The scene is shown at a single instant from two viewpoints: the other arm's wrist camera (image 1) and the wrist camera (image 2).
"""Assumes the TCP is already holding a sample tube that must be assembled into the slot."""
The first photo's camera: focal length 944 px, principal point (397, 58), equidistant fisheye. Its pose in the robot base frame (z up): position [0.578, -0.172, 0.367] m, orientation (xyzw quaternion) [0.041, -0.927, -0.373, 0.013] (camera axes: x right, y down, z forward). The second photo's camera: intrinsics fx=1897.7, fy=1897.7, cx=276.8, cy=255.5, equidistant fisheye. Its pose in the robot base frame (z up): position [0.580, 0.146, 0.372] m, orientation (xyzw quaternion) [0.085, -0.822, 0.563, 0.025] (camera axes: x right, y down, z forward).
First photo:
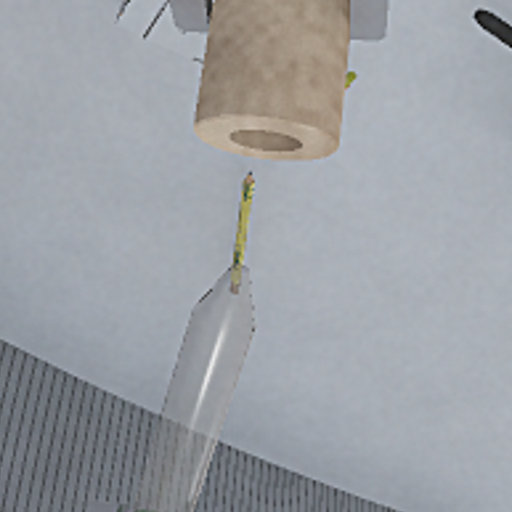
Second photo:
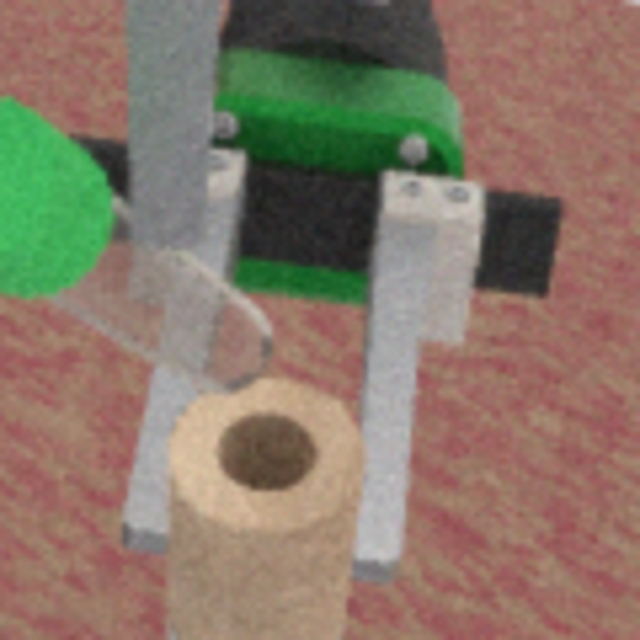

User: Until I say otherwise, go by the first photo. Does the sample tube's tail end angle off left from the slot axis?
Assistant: yes

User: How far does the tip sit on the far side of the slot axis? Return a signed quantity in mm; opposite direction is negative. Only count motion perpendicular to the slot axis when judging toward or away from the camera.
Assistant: 4.1

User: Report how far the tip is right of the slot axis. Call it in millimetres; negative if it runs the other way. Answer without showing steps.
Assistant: -1.6

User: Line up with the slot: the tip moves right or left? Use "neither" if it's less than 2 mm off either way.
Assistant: neither

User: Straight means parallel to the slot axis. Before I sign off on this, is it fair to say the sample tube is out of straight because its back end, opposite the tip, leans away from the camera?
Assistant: Yes

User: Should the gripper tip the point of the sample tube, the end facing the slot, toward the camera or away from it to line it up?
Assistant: Away from it

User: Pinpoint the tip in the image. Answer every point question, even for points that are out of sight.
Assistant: (240, 267)

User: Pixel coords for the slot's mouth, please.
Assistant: (265, 141)

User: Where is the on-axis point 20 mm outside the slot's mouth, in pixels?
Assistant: (251, 262)

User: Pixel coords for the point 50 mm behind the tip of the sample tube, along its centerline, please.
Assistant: (166, 497)

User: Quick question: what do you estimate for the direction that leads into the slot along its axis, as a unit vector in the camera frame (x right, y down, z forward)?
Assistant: [0.08, -0.93, 0.37]

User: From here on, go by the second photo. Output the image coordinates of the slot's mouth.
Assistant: (266, 451)

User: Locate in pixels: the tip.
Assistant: (251, 362)

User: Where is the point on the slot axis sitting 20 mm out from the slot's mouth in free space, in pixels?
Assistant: (273, 341)

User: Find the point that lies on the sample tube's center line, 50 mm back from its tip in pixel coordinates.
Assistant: (81, 248)

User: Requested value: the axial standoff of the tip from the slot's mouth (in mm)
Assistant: 20.4 mm

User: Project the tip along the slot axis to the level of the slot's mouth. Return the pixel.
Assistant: (245, 474)

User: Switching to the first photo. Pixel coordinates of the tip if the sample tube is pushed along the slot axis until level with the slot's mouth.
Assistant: (255, 146)

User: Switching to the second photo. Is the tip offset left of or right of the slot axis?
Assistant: left

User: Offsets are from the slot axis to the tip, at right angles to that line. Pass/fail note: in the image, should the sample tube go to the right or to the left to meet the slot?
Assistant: To the right

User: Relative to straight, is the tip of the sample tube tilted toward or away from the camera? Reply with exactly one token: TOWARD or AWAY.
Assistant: AWAY

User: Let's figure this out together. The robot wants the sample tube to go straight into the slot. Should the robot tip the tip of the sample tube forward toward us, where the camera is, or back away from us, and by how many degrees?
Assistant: Forward toward us, 30 degrees.
